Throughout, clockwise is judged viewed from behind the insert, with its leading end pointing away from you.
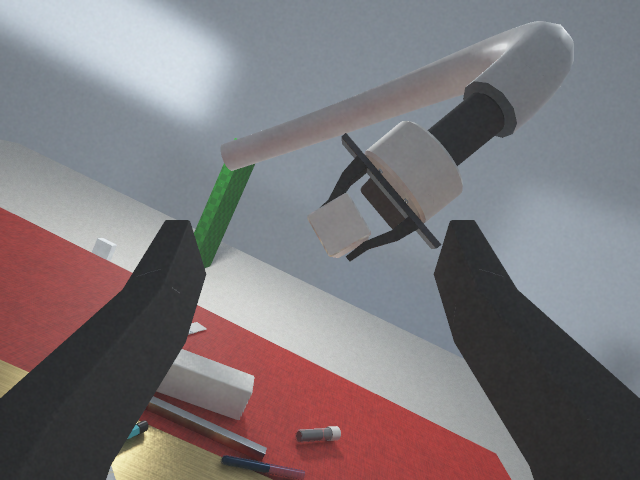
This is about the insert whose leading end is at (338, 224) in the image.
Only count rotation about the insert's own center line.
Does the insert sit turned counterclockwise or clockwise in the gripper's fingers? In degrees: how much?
Counterclockwise, 9 degrees
